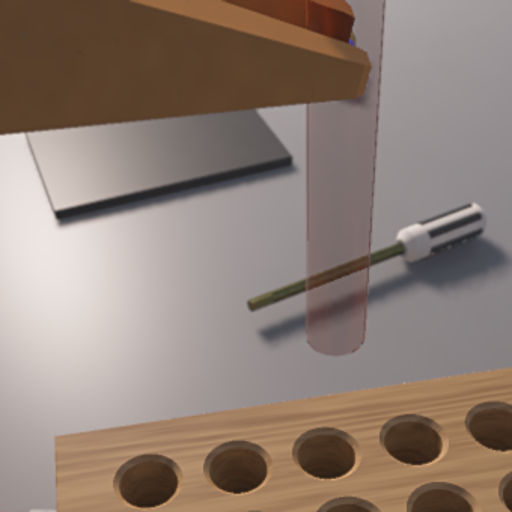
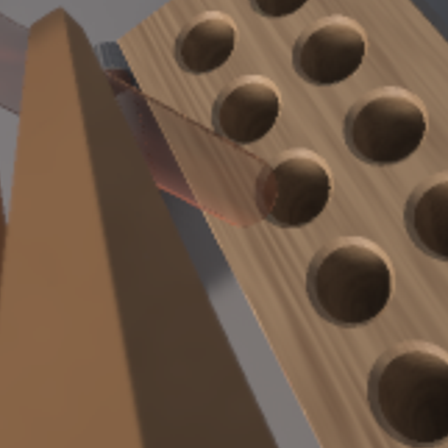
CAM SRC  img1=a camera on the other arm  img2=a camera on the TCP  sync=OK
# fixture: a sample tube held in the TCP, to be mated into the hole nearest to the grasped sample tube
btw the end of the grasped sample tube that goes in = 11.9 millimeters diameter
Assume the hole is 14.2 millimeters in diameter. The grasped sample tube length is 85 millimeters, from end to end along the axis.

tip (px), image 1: x=335, y=341
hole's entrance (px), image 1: x=326, y=453
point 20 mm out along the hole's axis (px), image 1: x=331, y=395
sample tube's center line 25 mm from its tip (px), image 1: x=338, y=226
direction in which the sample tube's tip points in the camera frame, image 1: [0.07, 0.75, 0.66]
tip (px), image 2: x=249, y=192
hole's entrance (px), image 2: x=349, y=280
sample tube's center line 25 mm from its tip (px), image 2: x=147, y=138
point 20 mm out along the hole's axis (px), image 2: x=294, y=235
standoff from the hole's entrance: 37.1 mm
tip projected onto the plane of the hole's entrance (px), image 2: x=354, y=280
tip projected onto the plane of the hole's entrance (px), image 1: x=325, y=456
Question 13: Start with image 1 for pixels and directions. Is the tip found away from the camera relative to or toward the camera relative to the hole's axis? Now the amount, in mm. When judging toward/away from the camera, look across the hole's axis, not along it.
toward, 1.0 mm
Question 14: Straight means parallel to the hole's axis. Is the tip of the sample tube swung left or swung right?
It's swung right.
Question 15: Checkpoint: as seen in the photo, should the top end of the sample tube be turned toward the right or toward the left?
right
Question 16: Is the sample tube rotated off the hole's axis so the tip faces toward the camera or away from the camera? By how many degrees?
toward, 9 deg
